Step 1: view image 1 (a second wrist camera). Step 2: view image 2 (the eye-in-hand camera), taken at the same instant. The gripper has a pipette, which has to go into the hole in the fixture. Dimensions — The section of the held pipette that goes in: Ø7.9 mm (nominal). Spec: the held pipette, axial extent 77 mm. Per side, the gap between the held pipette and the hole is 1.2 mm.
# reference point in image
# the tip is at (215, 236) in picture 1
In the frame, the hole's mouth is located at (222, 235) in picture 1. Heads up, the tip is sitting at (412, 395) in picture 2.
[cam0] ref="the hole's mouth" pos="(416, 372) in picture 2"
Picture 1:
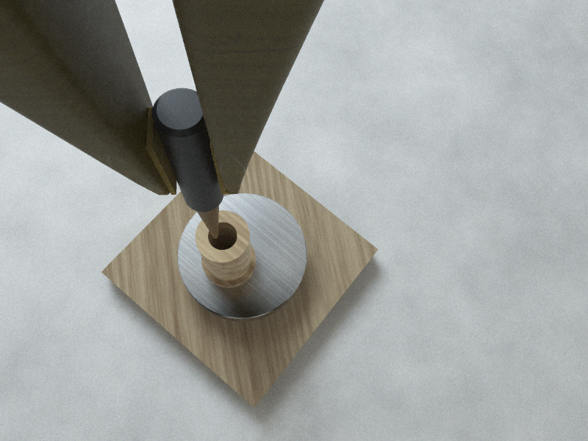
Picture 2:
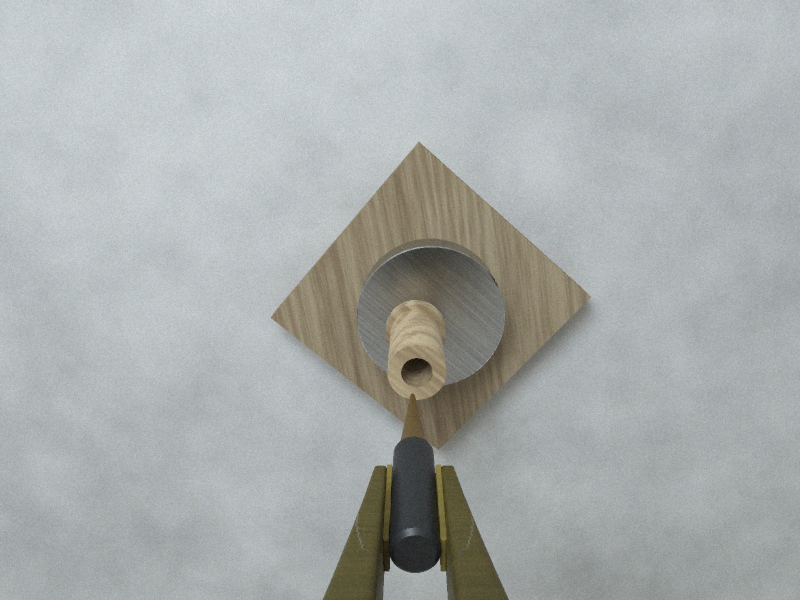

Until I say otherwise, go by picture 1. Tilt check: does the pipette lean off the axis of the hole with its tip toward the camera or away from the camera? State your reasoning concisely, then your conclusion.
Tip at (215, 236)
50 mm back along its center line: (198, 173)
If it were straight, that would be at (197, 179)
The difference has a component of 6.3 px away from the camera
At about 3.98 px/mm, that's 6.3 / 3.98 = 1.6 mm
Its rear end leans asin(1.6 / 50) = 2° that way, so its tip points toward the camera
So: toward
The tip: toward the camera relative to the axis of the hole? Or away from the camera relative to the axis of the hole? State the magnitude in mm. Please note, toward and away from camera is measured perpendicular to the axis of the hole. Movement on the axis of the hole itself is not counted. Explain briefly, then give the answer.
Picture 1: tip at (215, 236), hole at (222, 235)
Picture 2: tip at (412, 395), hole at (416, 372)
Let g be the gap along the axis, d the offset away from picture 1's camera, and s the offset to the right in picture 1
s ≈ -2.3 mm
In picture 1 it looks 0.4 mm out along the axis: 0.27 g + 0.96 d + 0.02 s = 0.4
In picture 2 it looks 7.1 mm out along the axis: 0.39 g - 0.89 d - 0.23 s = 7.1
Solving: g = 10.9 mm, d = -2.6 mm
So: toward, 2.6 mm
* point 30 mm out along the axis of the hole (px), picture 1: (215, 209)
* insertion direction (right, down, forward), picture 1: [-0.08, 0.30, 0.95]
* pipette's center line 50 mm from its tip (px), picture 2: (413, 480)
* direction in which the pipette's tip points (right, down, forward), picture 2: [0.01, -0.25, 0.97]
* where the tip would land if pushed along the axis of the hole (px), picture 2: (412, 381)
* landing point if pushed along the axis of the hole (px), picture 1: (218, 244)
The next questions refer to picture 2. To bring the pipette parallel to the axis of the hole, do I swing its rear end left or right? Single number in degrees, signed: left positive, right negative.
0
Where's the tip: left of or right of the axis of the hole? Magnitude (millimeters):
left, 1.6 mm
